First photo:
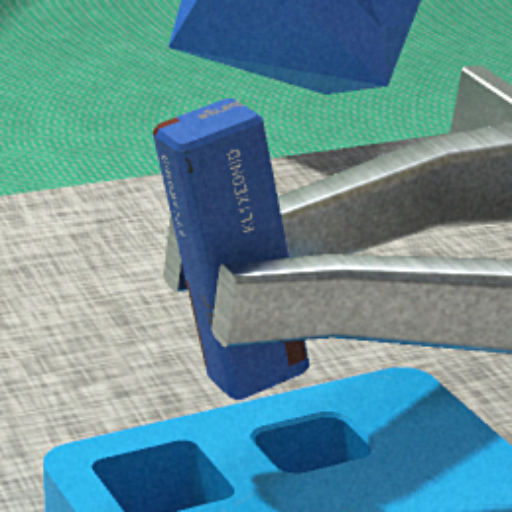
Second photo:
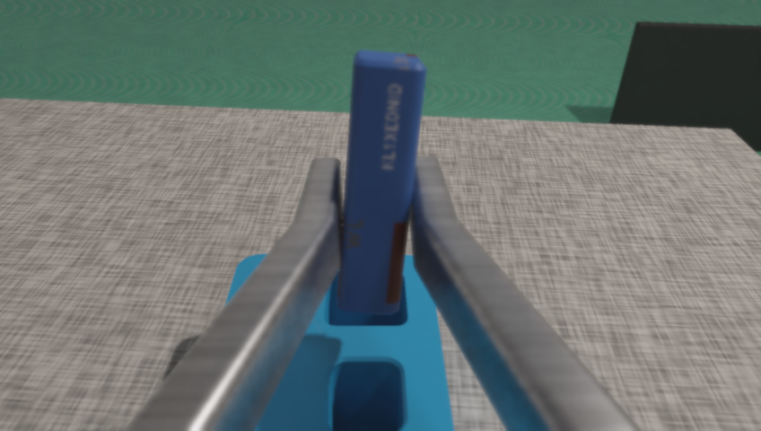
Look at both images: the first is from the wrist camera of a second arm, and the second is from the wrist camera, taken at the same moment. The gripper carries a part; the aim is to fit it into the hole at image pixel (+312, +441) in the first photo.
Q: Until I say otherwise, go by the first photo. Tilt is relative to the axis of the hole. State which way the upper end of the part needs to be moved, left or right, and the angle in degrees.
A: Right, 12 degrees
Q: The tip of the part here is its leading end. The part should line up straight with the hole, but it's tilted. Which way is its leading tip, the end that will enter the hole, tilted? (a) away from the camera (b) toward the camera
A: a
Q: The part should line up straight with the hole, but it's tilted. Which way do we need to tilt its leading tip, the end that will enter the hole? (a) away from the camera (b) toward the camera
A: b
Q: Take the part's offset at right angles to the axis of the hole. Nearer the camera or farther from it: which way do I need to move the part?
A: Farther from it.
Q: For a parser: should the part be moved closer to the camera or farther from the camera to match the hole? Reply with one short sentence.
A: It should be moved farther from the camera.
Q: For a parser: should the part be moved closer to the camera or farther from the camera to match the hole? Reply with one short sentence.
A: It should be moved farther from the camera.
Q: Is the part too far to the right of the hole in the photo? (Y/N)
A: N
